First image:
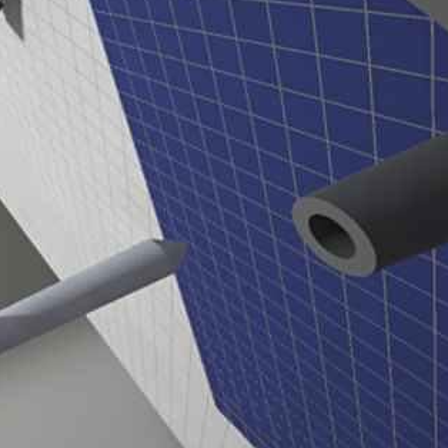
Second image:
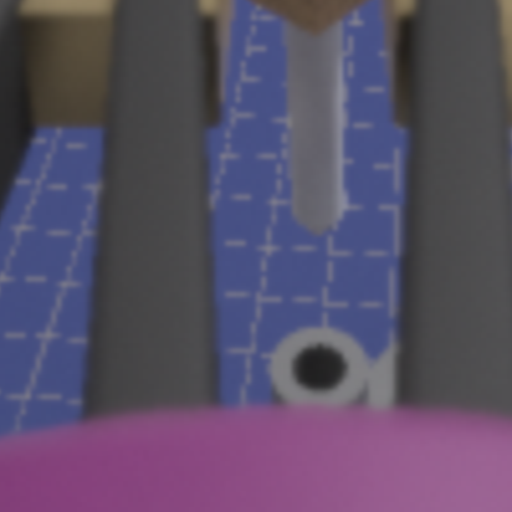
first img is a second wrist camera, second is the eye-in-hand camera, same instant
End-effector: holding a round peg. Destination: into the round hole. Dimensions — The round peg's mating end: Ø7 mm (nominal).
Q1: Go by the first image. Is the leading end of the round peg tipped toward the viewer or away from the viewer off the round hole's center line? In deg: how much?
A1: Toward, 1°

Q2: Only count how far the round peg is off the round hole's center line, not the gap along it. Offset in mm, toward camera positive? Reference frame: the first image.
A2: -9 mm

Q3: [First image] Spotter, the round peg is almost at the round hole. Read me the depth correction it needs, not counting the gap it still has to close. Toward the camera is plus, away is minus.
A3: +9 mm

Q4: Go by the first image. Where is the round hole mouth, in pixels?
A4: (331, 236)

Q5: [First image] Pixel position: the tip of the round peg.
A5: (185, 244)

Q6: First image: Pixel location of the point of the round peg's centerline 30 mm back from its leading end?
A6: (15, 325)

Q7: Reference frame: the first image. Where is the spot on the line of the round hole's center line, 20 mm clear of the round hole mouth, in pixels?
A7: (181, 300)

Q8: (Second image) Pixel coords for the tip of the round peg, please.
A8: (318, 231)

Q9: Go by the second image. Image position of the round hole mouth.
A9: (319, 367)

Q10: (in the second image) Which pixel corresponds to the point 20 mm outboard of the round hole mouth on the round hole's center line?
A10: (320, 257)

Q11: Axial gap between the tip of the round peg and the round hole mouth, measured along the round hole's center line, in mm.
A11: 12 mm

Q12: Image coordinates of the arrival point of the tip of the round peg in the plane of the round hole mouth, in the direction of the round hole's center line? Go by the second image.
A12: (318, 295)

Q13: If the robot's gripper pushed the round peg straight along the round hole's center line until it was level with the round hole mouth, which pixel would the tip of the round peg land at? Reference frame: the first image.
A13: (265, 207)

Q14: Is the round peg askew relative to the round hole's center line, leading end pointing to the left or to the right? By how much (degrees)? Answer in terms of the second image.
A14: Right, 1°
